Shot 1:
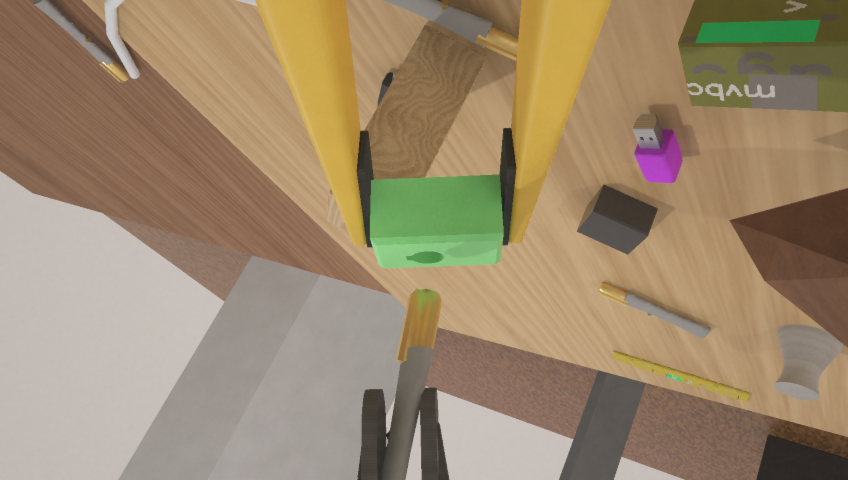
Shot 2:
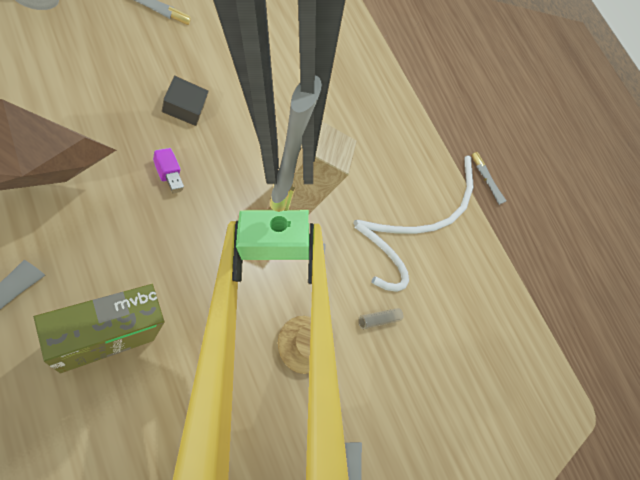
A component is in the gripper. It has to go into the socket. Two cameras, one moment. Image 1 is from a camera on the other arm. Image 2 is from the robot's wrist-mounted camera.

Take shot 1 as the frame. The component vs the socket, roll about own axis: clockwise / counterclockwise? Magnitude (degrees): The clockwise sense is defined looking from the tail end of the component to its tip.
clockwise, 23°
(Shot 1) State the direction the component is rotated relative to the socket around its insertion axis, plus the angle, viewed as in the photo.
clockwise, 23°
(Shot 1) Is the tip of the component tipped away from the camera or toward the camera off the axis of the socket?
away
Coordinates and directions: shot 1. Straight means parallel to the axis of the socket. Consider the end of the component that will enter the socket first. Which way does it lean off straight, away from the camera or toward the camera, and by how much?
Away from the camera, 3°
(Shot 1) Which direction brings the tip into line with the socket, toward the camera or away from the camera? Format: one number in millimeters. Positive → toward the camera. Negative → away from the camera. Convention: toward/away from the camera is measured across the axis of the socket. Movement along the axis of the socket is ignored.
4.4
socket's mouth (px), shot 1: (427, 257)
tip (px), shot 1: (429, 293)
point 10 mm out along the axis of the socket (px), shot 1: (428, 297)
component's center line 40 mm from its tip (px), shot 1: (396, 462)
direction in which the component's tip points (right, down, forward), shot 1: [0.18, -0.89, 0.42]
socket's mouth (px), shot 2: (278, 223)
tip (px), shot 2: (277, 206)
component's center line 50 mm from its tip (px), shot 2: (296, 130)
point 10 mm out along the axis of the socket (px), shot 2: (276, 212)
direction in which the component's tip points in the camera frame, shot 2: [-0.19, 0.38, 0.91]
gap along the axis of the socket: 7.6 mm
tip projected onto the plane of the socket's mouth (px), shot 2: (279, 214)
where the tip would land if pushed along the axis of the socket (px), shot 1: (428, 264)
